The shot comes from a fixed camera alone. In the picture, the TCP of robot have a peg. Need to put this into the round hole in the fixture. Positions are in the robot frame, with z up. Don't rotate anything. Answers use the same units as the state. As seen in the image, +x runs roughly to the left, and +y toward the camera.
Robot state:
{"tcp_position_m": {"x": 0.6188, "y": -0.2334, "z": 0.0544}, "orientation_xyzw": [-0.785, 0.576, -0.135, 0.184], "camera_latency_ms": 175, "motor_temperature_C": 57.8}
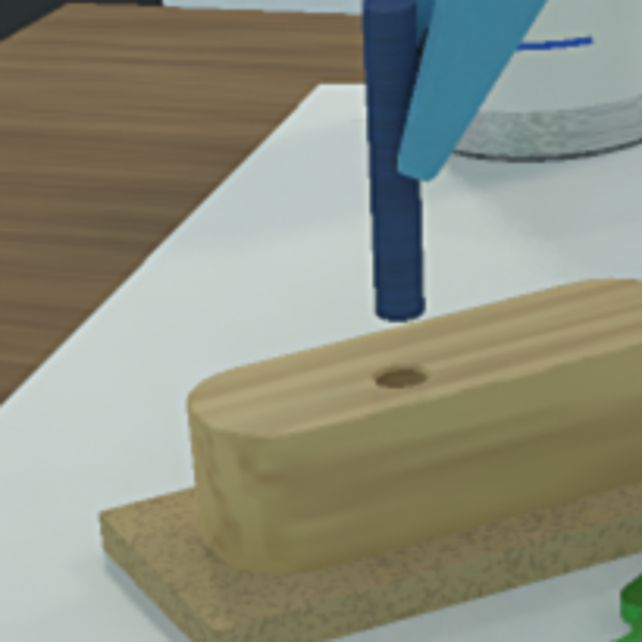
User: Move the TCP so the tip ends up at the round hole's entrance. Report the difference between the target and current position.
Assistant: {"x": 0.0003, "y": 0.0020, "z": -0.0088}
